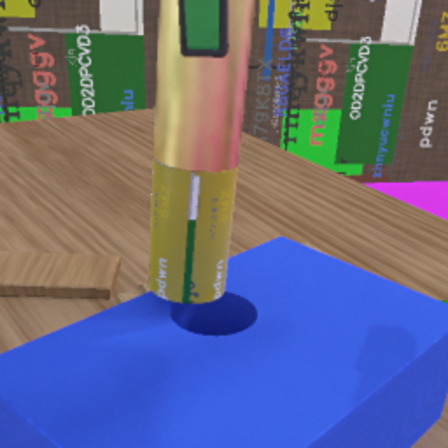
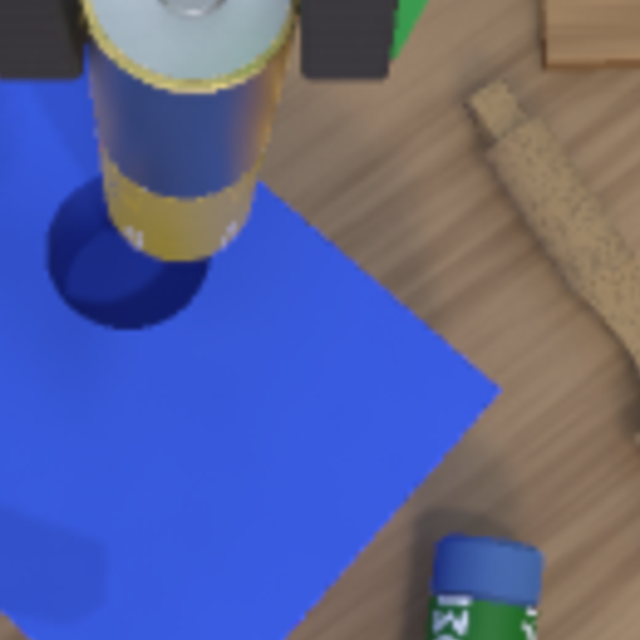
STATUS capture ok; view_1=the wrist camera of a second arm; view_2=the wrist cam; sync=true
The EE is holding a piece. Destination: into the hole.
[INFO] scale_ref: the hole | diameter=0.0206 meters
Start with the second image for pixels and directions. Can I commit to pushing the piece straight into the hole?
No. Swing the piece's rear end 2° left and 4° away from the camera, pivoting on its lower end. Shift the piece 7.5 mm left and 5.7 mm toward the camera. Then slide it straight in.
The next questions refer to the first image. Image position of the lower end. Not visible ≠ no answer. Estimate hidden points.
x=186, y=287
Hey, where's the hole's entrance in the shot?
x=213, y=311
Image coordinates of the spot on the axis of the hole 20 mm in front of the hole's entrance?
x=216, y=232
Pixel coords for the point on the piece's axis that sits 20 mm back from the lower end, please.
x=192, y=206
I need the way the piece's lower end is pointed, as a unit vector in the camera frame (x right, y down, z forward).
[-0.12, 0.87, 0.48]
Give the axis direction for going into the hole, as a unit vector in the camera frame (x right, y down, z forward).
[-0.06, 0.85, 0.53]
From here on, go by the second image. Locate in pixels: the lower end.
x=179, y=189
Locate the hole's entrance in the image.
x=128, y=249
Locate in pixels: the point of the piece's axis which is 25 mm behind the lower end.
x=182, y=129
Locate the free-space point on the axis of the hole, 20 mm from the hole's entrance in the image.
x=116, y=199
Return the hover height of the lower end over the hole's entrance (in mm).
2.7
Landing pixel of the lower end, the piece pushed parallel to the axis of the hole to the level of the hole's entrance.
x=180, y=196
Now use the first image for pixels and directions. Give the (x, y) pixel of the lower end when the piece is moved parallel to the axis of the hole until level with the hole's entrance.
x=186, y=296
